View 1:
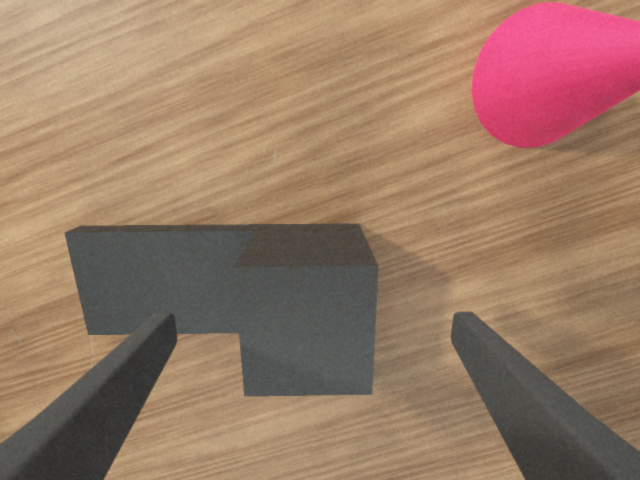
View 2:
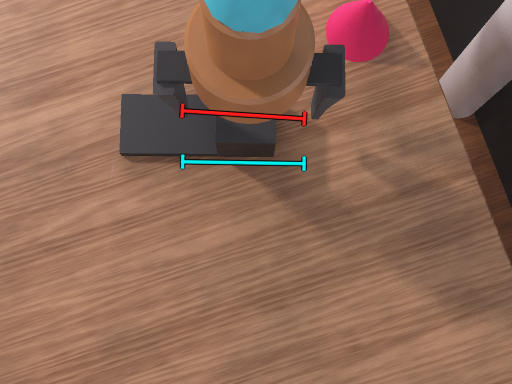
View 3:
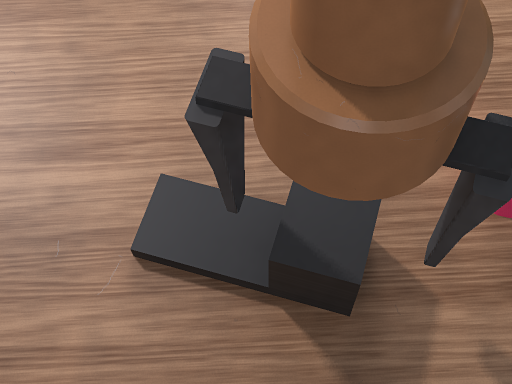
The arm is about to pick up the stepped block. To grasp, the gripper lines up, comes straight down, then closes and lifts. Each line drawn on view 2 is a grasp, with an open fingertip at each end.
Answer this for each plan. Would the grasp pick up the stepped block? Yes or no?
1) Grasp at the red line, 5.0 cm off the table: Yes
